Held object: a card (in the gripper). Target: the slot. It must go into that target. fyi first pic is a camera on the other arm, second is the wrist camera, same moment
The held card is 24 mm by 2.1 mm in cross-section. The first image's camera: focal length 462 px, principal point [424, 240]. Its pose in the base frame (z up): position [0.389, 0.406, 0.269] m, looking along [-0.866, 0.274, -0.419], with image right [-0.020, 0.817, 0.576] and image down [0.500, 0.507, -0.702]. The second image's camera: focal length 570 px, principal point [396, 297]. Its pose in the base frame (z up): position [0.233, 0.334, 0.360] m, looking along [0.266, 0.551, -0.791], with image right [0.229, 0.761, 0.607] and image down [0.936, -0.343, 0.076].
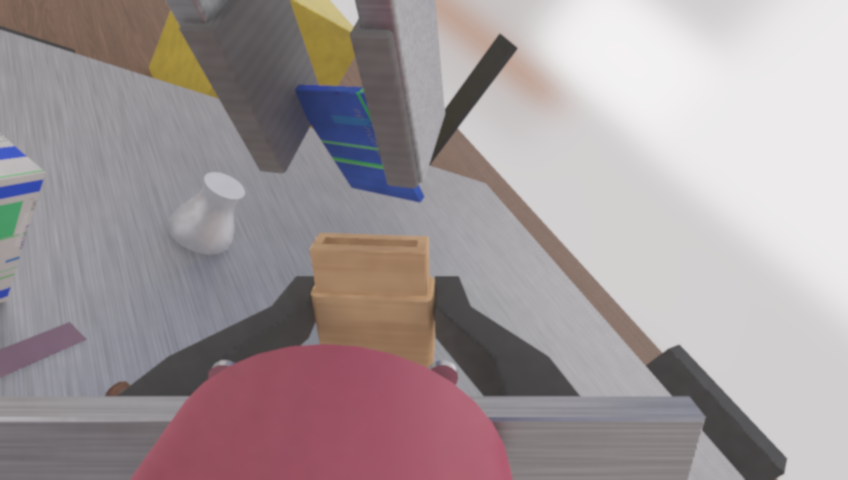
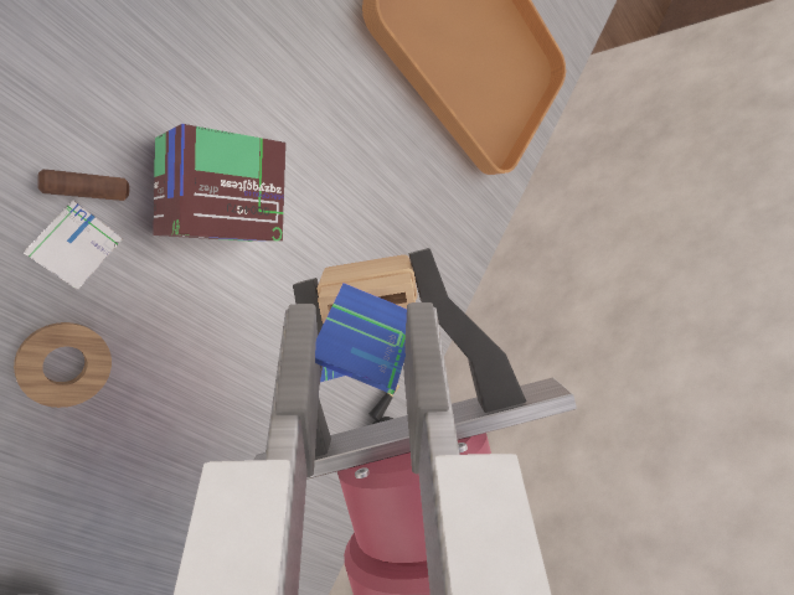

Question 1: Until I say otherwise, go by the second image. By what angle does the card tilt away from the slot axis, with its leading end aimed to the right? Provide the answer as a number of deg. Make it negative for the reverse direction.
14.0
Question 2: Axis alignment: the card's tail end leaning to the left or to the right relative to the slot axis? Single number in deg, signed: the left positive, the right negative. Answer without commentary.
14.0
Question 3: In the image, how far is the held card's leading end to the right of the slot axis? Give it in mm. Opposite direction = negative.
4
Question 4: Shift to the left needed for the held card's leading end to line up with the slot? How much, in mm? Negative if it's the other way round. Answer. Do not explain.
4
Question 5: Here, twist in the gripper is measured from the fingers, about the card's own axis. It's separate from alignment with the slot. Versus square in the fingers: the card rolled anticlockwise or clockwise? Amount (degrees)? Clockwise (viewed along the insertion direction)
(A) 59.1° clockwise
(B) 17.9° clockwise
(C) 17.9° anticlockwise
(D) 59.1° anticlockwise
B
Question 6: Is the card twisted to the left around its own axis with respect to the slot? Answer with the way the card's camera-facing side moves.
no
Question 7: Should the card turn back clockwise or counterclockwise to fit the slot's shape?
counterclockwise
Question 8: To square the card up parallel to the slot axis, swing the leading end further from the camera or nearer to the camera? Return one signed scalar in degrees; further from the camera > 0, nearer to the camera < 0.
22.7
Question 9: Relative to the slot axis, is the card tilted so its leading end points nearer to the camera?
yes
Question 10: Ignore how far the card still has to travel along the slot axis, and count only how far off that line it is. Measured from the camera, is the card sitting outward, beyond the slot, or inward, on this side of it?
Inward
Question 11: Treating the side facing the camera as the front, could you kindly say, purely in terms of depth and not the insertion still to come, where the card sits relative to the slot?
In front of it
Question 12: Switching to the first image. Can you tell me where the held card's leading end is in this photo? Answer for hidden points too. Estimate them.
[386, 192]
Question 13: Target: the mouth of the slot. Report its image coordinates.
[370, 242]
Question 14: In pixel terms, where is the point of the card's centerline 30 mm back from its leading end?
[330, 96]
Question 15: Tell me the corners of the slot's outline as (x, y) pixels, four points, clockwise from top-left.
[325, 237], [418, 240], [416, 247], [321, 243]
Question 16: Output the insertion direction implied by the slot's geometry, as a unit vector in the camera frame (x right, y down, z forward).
[0.01, 0.87, 0.50]
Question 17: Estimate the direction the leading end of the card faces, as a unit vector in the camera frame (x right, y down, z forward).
[0.34, 0.62, 0.71]
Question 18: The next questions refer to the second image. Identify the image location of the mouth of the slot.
[367, 303]
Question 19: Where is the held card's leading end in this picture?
[379, 300]
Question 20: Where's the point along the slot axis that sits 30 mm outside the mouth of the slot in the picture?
[366, 333]
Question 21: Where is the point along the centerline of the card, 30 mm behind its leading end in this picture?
[353, 370]
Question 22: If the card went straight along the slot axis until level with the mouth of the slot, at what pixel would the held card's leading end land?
[379, 289]
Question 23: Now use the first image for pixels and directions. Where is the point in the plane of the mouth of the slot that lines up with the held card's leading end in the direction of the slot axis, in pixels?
[389, 235]
